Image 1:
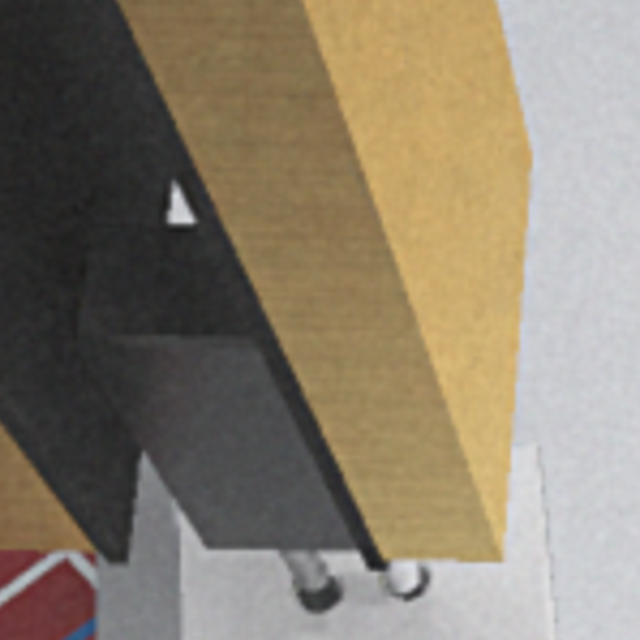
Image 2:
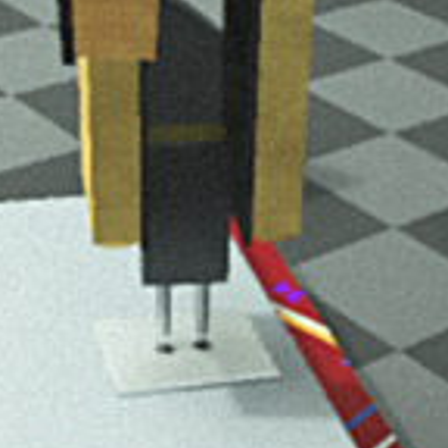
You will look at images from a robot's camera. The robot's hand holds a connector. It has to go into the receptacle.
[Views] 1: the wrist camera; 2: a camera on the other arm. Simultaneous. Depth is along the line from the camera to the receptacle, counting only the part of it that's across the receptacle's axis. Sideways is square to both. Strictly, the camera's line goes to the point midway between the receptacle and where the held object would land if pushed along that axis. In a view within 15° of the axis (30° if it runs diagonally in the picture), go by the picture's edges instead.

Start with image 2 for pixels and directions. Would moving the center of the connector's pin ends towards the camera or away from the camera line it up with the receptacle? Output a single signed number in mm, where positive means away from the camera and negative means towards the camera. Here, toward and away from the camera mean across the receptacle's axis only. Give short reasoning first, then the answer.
Image 2: tip at (182, 332), receptacle at (183, 345)
Image 1: tip at (357, 575), receptacle at (361, 583)
Let g be the gap along the axis, d the offset away from image 2's camera, and s the offset to the right in image 2
s ≈ -0.3 mm
In image 2 it looks 1.7 mm out along the axis: 0.83 g + 0.56 d = 1.7
In image 1 it looks 0.5 mm out along the axis: 0.57 g - 0.65 d + 0.51 s = 0.5
Solving: g = 1.7 mm, d = 0.5 mm
So: -0.5
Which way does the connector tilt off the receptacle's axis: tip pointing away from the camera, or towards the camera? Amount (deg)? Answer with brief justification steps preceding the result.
Tip at (182, 332)
20 mm back along its center line: (183, 191)
If it were straight, that would be at (192, 197)
The difference has a component of 5.4 px away from the camera
At about 3.82 px/mm, that's 5.4 / 3.82 = 1.4 mm
Its upper end leans asin(1.4 / 20) = 4° that way, so its tip points towards the camera
So: towards, 4°
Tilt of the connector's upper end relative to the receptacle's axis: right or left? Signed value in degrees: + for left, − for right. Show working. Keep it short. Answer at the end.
Tip at (182, 332)
20 mm back along its center line: (183, 191)
If it were straight, that would be at (192, 197)
The difference has a component of 9.1 px left
At about 8.05 px/mm, that's 9.1 / 8.05 = 1.1 mm
Its upper end leans asin(1.1 / 20) = 3° that way, so its tip points right
So: 3
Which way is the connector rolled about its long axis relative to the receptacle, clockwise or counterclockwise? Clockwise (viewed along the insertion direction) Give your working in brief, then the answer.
Across its tip, its midline runs from (156, 333) to (208, 331)
Matched to the receptacle, that would run from (156, 335) to (207, 329)
So it's rolled about 9° clockwise
So: clockwise
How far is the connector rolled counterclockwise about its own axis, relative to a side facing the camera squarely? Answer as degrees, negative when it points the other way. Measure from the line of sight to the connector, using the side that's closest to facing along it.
7
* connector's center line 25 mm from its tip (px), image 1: (225, 317)
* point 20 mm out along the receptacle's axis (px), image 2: (194, 212)
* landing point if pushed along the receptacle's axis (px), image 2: (181, 343)
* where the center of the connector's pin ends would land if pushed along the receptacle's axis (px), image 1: (365, 592)
